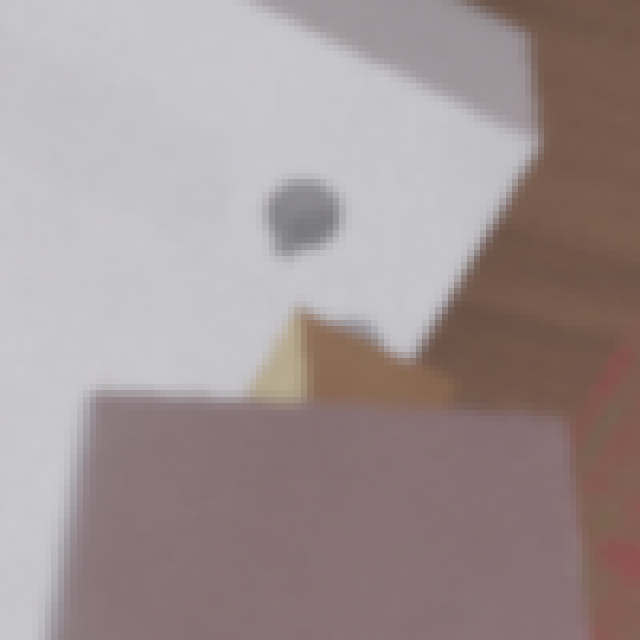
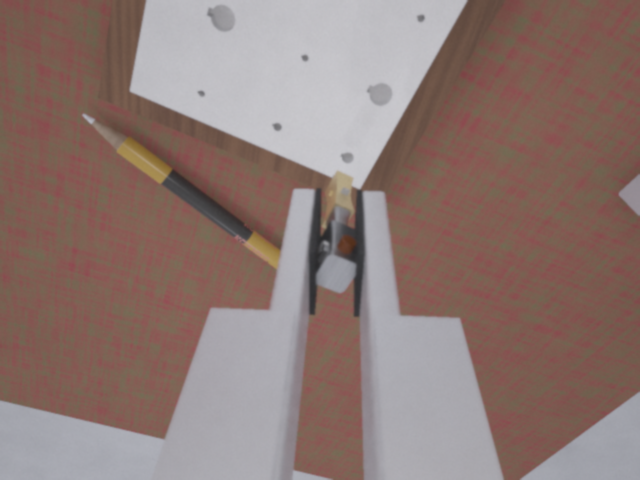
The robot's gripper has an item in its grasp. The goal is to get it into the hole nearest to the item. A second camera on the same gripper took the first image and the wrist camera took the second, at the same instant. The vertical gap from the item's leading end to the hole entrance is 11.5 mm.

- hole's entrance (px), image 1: (303, 214)
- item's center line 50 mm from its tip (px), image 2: (336, 260)
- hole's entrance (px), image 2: (347, 157)
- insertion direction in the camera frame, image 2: [0.04, -0.59, 0.80]
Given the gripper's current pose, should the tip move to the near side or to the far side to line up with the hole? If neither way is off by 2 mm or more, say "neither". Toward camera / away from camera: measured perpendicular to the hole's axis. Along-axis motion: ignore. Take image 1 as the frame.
near side
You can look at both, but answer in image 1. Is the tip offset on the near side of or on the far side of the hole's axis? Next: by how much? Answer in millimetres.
far side, 3 mm
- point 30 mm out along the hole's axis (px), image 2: (347, 196)
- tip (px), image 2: (339, 178)
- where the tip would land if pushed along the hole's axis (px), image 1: (351, 263)
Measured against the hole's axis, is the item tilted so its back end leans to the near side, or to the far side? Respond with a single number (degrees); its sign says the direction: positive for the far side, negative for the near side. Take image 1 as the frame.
0
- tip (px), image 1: (349, 349)
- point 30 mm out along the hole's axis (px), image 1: (289, 457)
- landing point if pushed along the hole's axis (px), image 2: (339, 165)
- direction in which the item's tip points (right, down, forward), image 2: [0.04, -0.59, 0.80]
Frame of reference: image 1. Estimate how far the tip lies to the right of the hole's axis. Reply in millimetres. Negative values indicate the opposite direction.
3
